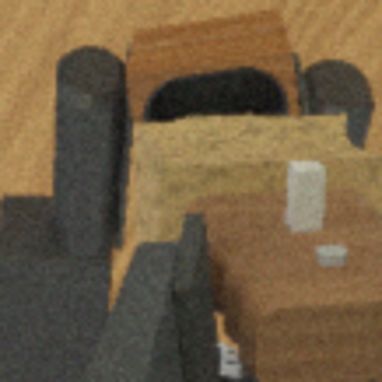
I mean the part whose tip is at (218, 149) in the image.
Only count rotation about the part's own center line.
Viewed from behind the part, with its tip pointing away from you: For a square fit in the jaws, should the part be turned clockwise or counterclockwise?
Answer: counterclockwise

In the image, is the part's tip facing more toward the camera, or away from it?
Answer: away

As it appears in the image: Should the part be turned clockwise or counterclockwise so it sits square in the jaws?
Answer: counterclockwise
